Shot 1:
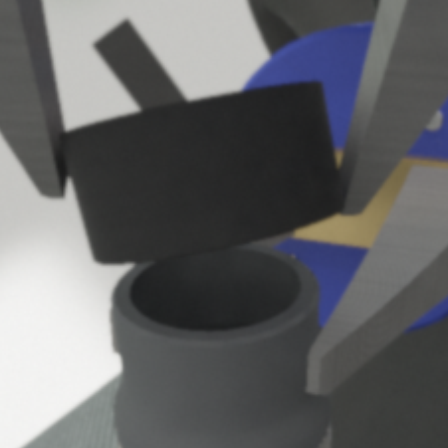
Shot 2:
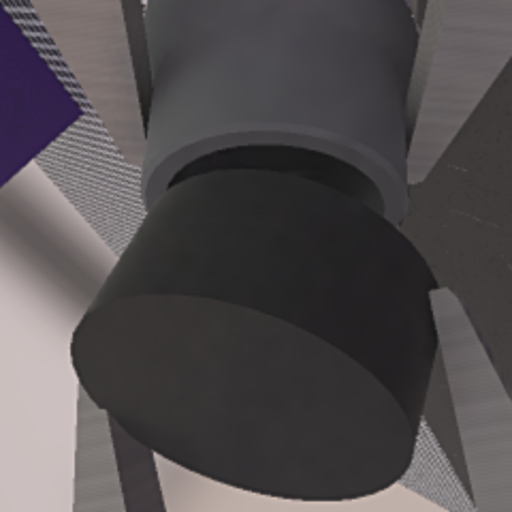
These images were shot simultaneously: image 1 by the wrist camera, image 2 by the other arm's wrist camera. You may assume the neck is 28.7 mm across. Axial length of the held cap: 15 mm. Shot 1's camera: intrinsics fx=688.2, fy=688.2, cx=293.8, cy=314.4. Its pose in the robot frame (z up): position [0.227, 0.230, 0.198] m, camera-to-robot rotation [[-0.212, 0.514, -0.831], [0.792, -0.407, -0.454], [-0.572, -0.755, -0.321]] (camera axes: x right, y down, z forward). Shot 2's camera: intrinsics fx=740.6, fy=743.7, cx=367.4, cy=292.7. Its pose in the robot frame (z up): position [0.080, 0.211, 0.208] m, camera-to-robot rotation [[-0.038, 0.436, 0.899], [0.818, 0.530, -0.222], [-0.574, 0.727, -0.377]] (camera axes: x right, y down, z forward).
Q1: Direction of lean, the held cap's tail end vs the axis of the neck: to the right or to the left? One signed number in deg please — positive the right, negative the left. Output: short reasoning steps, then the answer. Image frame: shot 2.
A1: Leading end at [290, 290]
10 mm back along its center line: [259, 366]
If it were straight, that would be at [287, 381]
The difference has a component of 28.2 px to the left
At about 10.25 px/mm, that's 28.2 / 10.25 = 2.8 mm
Its tail end leans asin(2.8 / 10) = 16° that way, so its leading end points to the right
Final answer: -16
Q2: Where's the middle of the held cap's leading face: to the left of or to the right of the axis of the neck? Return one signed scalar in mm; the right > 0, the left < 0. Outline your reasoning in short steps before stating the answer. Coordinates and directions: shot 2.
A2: Leading end at [290, 290], neck at [276, 211]
Gap along the axis ≈ 8.8 mm
Pushed straight on, it lands at [292, 218]
Its miss has a component of 16.3 px to the right
Scale that way ≈ 9.18 px/mm
Offset = 16.3 / 9.18 = 1.8 mm
Final answer: 1.8
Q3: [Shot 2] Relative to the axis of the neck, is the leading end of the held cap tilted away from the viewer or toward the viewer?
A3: away
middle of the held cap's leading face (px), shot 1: [220, 232]
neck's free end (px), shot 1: [216, 285]
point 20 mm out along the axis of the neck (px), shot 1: [206, 142]
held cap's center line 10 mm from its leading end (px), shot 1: [203, 154]
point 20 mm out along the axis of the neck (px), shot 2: [268, 387]
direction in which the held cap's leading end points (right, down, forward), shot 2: [0.23, -0.74, 0.64]
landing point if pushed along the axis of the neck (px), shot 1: [224, 291]
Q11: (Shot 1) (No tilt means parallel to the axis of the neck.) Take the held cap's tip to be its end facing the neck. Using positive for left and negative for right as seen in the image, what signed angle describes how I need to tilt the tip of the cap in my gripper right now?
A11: 9°
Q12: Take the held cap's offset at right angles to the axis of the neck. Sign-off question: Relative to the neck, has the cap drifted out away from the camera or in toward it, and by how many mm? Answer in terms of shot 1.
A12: In toward the camera, 2.0 mm
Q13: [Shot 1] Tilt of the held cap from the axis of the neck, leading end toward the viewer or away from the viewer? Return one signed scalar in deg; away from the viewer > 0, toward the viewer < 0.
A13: -19
